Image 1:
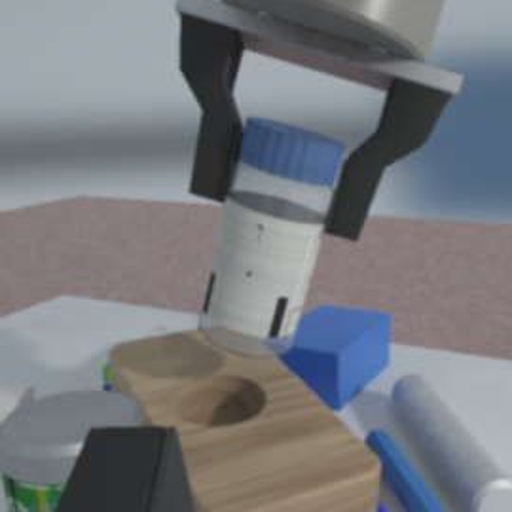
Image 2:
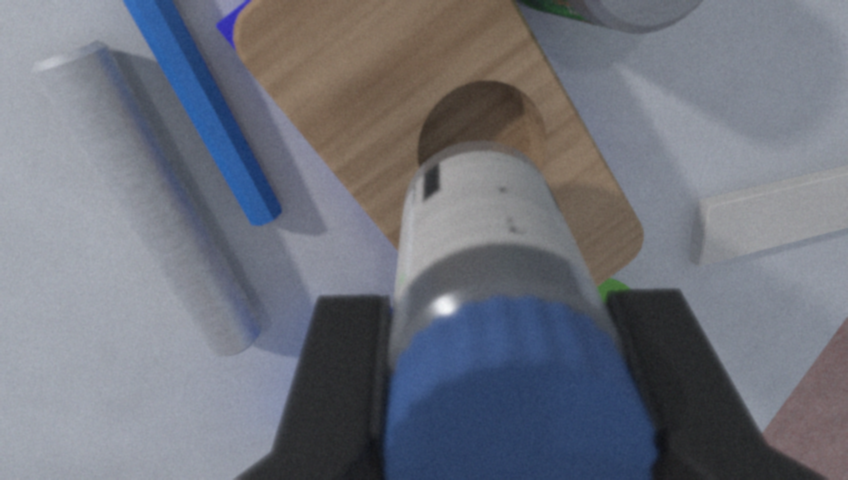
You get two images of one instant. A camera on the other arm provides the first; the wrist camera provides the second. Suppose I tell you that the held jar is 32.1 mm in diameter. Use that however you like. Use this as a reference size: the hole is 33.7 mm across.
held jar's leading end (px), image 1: (243,339)
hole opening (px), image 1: (217,398)
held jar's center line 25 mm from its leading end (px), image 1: (260,270)
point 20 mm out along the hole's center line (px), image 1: (216,347)
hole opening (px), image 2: (483,149)
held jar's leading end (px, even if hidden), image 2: (476,207)
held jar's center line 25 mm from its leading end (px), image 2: (486,264)
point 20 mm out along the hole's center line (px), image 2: (510,169)
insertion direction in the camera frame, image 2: [-0.20, -0.36, 0.91]
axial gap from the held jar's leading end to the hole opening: 19 mm
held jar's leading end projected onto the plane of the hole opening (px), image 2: (454,183)
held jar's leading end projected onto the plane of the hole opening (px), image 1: (243,388)
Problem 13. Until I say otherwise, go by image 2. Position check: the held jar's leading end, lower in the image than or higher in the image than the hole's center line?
lower
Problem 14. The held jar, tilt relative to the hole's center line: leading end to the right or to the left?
right
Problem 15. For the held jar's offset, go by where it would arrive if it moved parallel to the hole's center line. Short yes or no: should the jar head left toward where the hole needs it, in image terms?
No
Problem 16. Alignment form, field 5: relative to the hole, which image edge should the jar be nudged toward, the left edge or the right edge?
Right edge
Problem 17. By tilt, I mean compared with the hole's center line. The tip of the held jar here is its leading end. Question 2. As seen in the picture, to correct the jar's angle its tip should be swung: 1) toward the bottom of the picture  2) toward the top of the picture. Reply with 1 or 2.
1
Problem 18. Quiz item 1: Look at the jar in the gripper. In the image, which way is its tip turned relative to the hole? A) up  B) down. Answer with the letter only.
A
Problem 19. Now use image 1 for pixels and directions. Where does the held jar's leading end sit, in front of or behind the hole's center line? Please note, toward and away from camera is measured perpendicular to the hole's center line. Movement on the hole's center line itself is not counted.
behind
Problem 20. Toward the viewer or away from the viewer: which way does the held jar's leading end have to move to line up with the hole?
toward
